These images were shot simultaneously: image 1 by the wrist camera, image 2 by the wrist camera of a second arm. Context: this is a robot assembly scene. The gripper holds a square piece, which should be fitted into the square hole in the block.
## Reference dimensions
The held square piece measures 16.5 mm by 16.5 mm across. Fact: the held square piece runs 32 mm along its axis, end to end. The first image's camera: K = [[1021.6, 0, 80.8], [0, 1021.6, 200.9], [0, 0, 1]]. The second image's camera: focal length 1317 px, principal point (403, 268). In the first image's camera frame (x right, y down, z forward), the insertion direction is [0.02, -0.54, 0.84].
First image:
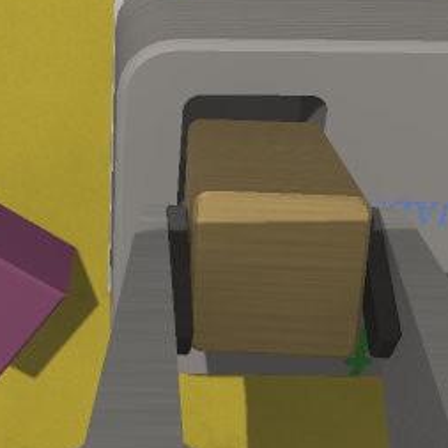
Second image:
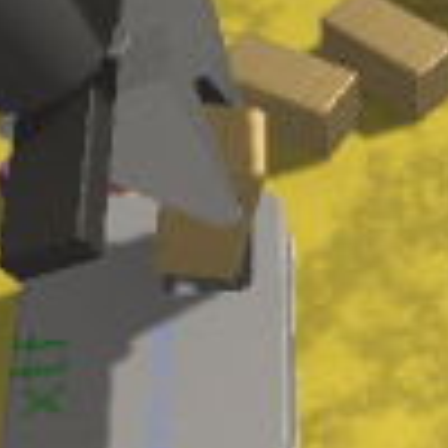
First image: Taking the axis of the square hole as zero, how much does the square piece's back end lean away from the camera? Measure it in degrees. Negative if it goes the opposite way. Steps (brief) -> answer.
If it were straight, the square piece would be seen about 33° from end-on
It's seen about 17° from end-on
Its back end leans 33 - 17 = 16° toward the camera, so its tip points away from the camera
Answer: -16

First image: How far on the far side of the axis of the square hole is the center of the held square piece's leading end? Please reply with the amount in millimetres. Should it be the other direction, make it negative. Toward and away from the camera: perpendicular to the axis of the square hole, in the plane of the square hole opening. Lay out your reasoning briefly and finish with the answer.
The first image: tip at (251, 184), square hole at (249, 157)
The second image: tip at (197, 244), square hole at (208, 255)
Let g be the gap along the axis, d the offset away from the first image's camera, and s the offset to the right in the first image
s ≈ -0.6 mm
In the first image it looks 3.3 mm out along the axis: 0.52 g + 0.85 d = 3.3
In the second image it looks -1.6 mm across the axis (right is positive): -1.0 d + 0.07 s = -1.6
Solving: g = 3.8 mm, d = 1.6 mm
Answer: 1.6
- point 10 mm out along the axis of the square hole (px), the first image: (260, 200)
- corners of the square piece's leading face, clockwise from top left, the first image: (191, 121), (320, 125), (309, 246), (185, 240)
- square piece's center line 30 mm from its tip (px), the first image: (275, 269)
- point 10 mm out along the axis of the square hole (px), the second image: (201, 226)
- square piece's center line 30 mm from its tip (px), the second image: (220, 145)
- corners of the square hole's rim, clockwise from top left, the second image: (165, 221), (252, 216), (252, 289), (162, 294)
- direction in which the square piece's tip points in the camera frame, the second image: [-0.26, 0.59, 0.76]
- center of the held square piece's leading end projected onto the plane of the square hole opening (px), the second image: (200, 255)
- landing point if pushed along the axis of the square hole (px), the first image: (247, 168)
